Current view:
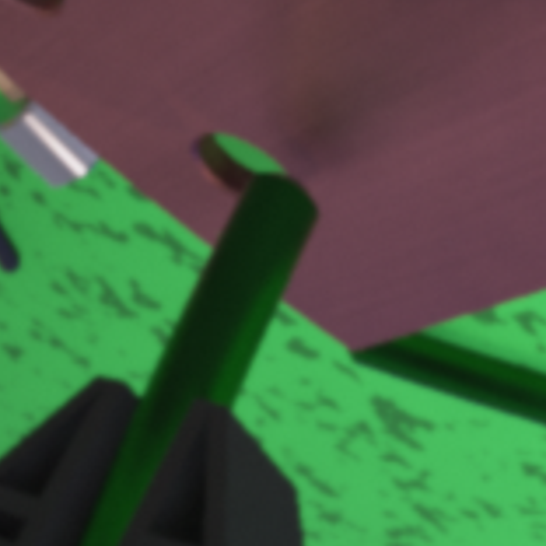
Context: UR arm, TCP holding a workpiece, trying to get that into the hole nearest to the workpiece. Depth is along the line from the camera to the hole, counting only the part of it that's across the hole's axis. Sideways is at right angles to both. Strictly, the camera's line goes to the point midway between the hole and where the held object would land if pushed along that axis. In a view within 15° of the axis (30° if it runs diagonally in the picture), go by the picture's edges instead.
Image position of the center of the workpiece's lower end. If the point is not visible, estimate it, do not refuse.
[288, 190]
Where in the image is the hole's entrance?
[242, 172]
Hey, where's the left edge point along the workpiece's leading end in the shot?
[263, 175]
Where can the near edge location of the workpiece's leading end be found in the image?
[294, 177]
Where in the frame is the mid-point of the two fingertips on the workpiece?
[197, 432]
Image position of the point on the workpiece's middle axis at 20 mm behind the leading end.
[181, 415]
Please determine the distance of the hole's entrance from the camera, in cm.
12.1 cm
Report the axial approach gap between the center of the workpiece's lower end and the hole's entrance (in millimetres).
2.2 mm
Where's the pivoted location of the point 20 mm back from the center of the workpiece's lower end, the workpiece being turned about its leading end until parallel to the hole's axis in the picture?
[191, 422]
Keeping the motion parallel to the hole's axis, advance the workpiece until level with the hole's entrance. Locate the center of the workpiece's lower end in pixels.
[298, 167]
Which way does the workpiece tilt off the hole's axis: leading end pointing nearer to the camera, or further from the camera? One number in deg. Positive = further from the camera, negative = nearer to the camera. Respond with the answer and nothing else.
+1
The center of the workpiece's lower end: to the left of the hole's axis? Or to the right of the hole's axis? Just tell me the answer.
right
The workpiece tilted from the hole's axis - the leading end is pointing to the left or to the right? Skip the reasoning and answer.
right
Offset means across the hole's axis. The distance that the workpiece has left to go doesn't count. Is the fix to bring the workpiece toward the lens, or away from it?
Away from the lens, 5.2 mm.
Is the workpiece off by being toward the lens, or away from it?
Toward the lens, 5.2 mm.
